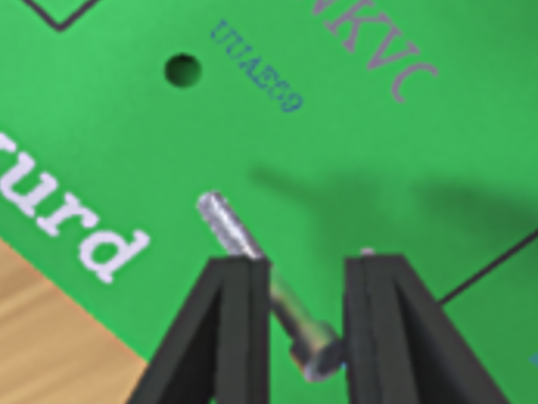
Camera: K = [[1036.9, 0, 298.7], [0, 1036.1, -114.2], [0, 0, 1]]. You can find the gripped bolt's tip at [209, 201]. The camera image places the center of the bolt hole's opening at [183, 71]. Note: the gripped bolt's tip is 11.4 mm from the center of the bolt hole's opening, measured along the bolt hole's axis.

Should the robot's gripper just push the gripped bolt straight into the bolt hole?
Not yet. Swing the gripped bolt's tail end 30° left and 4° to the near side, pivoting on its tip. Shift the gripped bolt 5 mm left and 9 mm to the near side. Then slide it straight in.
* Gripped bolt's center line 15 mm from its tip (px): [279, 297]
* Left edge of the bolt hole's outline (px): [163, 68]
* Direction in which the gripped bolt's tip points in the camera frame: [-0.52, -0.39, 0.77]
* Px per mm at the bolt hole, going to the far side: 7.8
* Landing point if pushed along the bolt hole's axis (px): [214, 143]
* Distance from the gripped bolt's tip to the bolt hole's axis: 10 mm
